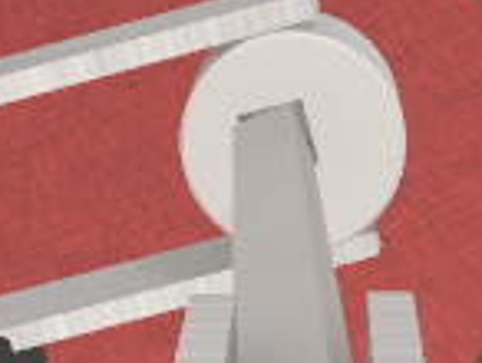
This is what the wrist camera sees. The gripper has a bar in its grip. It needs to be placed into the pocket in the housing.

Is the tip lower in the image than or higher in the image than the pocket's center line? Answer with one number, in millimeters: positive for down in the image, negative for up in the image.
-1.5
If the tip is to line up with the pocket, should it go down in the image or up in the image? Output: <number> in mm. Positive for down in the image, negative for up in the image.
1.5
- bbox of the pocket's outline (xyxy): [236, 98, 319, 179]
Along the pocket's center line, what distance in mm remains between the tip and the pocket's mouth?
Unclear from nearly end-on: about 0 to 22 mm. A look from the side would help.
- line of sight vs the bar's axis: 13 deg
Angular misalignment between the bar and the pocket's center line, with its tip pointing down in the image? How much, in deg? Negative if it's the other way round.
0
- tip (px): (272, 143)
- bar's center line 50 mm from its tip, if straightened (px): (262, 235)
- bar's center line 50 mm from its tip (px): (281, 234)
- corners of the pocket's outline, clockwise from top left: (236, 115), (301, 98), (319, 163), (254, 179)
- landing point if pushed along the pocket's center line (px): (274, 130)
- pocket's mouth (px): (278, 139)
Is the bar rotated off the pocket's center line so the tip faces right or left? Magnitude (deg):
left, 3 deg
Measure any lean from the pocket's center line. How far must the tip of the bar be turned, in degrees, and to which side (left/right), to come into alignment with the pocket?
3 degrees, right
